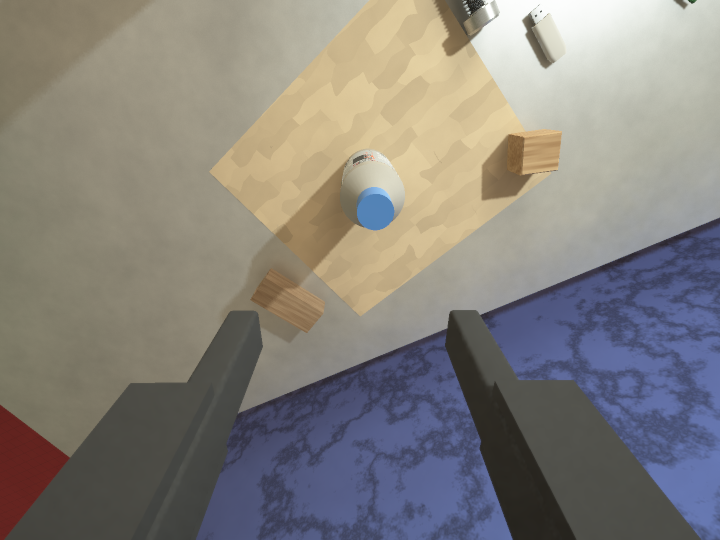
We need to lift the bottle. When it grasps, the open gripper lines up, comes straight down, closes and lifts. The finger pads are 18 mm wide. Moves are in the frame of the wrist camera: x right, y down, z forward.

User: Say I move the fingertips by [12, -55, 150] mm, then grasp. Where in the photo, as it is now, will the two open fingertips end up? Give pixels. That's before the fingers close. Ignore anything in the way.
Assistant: [328, 232] and [416, 232]

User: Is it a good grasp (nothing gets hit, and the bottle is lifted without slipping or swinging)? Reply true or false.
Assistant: false
